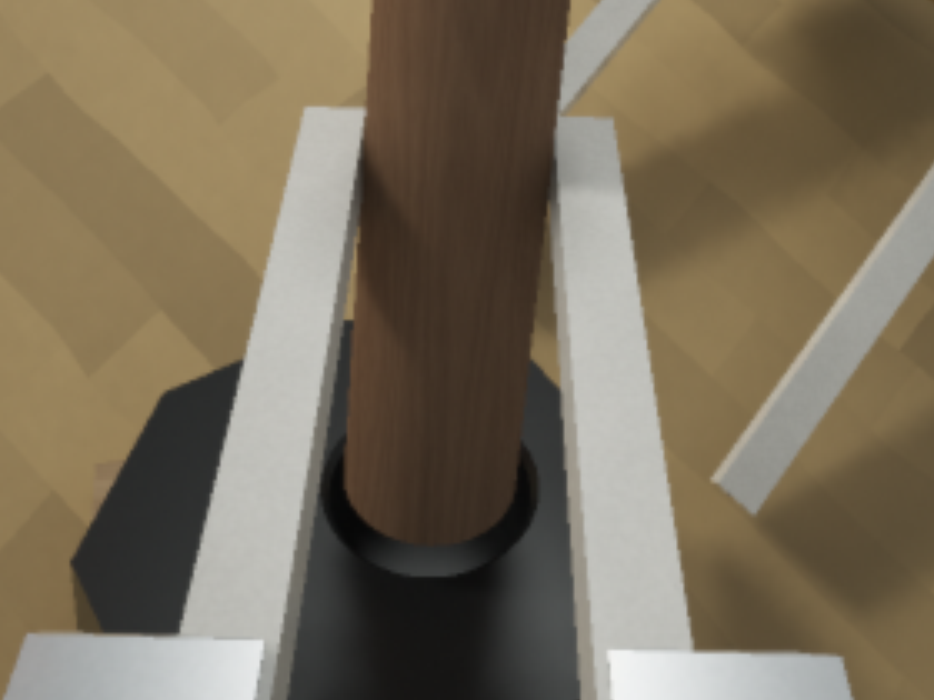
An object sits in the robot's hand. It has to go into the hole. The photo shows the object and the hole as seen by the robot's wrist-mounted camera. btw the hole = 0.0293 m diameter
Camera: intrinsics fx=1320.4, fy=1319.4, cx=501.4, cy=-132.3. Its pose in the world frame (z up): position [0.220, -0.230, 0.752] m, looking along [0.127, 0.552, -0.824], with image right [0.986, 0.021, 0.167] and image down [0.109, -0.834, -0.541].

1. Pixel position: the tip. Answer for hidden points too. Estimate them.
[429, 484]

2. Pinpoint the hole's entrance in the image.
[430, 482]

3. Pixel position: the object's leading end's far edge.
[431, 429]

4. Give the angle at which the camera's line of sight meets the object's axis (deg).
45°

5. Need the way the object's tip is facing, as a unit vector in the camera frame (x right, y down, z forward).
[-0.09, 0.94, 0.34]

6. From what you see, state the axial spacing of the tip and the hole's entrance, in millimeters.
5 mm

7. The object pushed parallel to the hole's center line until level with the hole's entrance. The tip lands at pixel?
[428, 510]

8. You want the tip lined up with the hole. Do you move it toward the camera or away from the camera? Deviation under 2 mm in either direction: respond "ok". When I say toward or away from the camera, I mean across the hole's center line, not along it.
Away

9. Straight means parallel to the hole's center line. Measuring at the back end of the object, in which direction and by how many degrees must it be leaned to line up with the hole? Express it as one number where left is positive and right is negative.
+2°

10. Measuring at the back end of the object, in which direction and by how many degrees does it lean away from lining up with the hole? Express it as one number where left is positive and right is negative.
-2°

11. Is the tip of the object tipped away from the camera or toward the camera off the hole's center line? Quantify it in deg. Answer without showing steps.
Toward, 3°

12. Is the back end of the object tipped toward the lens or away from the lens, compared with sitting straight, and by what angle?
Away from the lens, 3°

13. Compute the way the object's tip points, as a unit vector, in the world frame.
[0.06, -0.60, -0.80]

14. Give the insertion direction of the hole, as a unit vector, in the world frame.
[0.10, -0.56, -0.82]

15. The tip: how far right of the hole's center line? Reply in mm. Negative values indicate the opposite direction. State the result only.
0

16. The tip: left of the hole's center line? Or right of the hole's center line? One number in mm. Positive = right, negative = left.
0

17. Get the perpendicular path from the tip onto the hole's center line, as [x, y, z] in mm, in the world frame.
[0.4, 4.0, -2.7]

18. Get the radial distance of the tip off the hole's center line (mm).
5 mm
